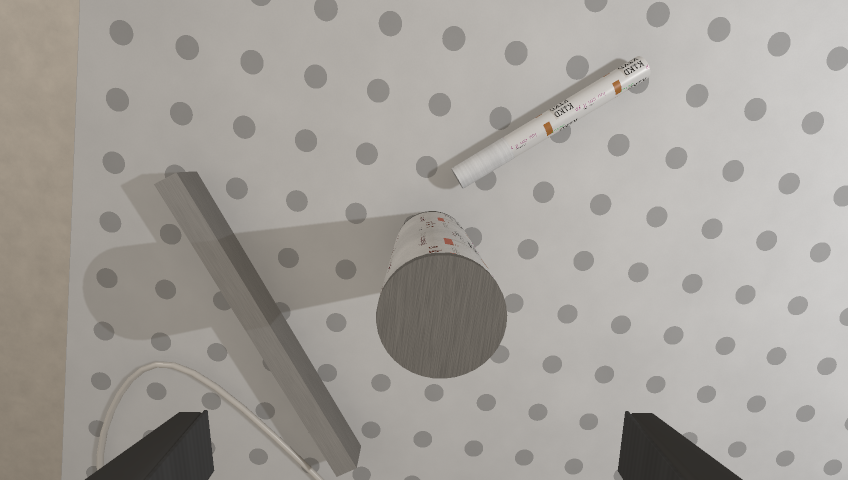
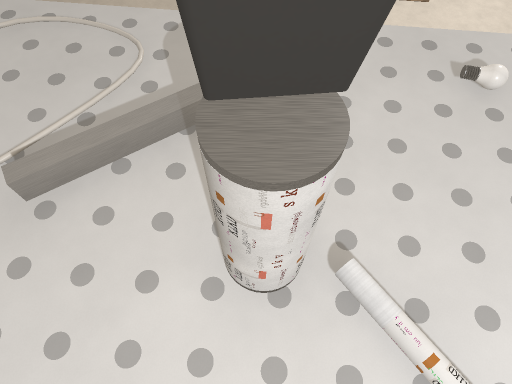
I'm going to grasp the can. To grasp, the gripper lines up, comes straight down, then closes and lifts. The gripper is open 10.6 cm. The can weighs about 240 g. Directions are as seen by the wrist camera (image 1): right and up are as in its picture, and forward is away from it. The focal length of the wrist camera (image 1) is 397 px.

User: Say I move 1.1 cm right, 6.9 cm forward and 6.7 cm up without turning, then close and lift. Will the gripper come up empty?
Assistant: Yes.

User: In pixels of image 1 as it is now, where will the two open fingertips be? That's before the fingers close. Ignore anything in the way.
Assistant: (322, 203) and (567, 205)

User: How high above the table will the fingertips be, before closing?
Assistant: 11.3 cm
